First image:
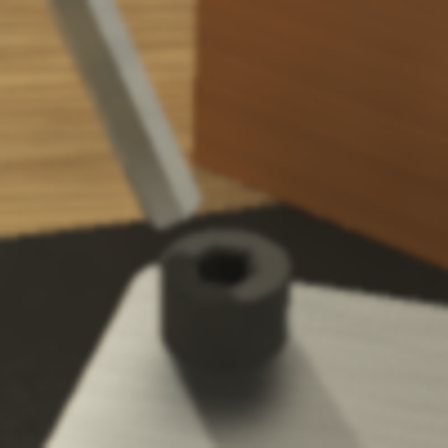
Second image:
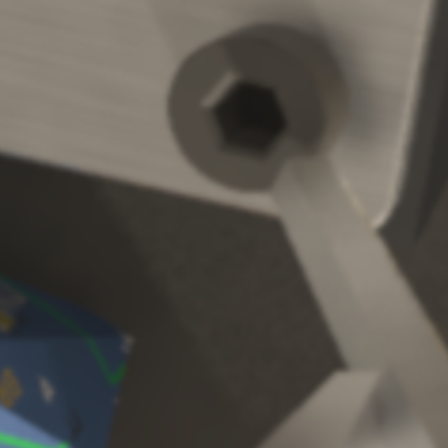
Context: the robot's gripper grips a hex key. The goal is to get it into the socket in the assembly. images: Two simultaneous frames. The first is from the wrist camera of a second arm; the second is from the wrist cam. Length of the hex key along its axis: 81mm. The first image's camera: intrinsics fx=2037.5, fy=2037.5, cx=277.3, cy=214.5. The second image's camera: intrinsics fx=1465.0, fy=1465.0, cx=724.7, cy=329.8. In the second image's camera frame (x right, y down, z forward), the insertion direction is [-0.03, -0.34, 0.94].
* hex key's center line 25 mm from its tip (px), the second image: (349, 266)
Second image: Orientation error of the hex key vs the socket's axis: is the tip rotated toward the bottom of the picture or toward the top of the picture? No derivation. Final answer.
up
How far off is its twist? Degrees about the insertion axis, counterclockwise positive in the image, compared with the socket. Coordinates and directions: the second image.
+13.7
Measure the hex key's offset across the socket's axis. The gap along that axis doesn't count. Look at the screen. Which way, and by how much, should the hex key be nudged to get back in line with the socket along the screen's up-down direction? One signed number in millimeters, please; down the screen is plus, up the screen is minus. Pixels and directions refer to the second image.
-7.5 mm
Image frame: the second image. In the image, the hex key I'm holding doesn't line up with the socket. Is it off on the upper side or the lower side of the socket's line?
lower
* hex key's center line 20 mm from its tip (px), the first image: (120, 94)
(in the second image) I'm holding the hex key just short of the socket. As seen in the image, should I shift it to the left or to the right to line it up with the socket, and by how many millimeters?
To the left, 7.3 mm
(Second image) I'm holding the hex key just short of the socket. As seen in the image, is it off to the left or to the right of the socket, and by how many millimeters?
To the right, 7.3 mm
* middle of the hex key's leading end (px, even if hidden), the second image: (308, 187)
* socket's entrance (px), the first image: (225, 265)
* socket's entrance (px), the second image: (247, 117)
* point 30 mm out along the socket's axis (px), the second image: (161, 178)
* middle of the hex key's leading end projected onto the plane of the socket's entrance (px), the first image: (174, 235)
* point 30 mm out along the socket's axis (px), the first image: (227, 80)
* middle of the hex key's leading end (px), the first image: (174, 213)
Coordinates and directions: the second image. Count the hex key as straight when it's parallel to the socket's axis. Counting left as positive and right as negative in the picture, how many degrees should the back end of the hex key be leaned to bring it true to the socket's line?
22.3°
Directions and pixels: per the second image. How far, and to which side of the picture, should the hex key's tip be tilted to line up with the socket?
22.3° to the right
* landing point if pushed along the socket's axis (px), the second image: (316, 179)
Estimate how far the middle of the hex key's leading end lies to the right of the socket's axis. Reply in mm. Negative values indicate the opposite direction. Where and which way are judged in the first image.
-7.2
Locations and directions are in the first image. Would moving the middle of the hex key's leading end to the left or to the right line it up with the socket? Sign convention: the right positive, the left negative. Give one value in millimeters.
7.2
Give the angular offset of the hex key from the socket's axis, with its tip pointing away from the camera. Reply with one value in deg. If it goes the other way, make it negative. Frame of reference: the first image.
-6.9
